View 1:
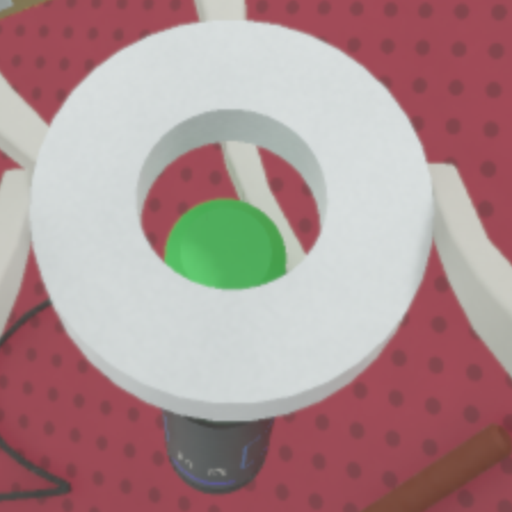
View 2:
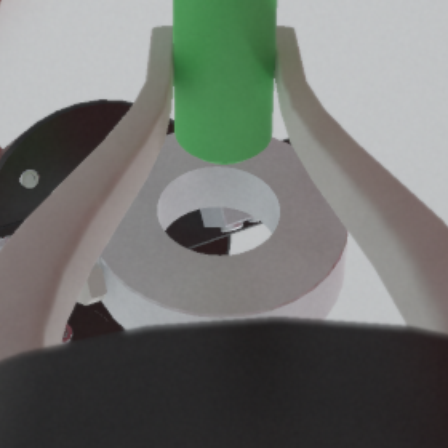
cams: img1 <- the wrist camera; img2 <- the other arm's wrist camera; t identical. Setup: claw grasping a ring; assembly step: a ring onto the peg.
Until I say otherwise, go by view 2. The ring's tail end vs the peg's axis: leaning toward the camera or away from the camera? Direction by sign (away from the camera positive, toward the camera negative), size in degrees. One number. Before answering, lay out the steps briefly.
Leading end at [218, 208]
10 mm back along its center line: [217, 253]
If it were straight, that would be at [218, 253]
The difference has a component of 0.1 px toward the camera
At about 4.47 px/mm, that's 0.1 / 4.47 = 0.0 mm
Its tail end leans asin(0.0 / 10) = 0° that way
=> 0
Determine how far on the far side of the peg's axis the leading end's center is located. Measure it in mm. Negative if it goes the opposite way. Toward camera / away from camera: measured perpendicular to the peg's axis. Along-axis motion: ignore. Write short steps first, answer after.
View 2: leading end at [218, 208], peg at [223, 140]
View 1: leading end at [230, 224], peg at [226, 251]
Let g be the gap along the axis, d the offset away from view 2's camera, and s the offset to the right in view 2
s ≈ -0.7 mm
In view 2 it looks 11.0 mm out along the axis: 0.78 g - 0.62 d = 11.0
In view 1 it looks 3.0 mm out along the axis: 0.31 g - 0.82 d + 0.48 s = 3.0
Solving: g = 15.5 mm, d = 1.8 mm
=> 1.8
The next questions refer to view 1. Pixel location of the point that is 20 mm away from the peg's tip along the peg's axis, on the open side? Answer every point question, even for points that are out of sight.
[228, 194]
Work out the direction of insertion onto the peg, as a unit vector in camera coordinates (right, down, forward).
[0.00, 0.51, 0.86]
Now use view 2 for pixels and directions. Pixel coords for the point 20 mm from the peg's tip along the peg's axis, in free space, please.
[222, 237]
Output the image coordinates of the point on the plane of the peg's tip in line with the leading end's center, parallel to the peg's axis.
[219, 132]
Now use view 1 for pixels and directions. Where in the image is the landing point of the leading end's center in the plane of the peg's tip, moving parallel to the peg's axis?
[228, 266]
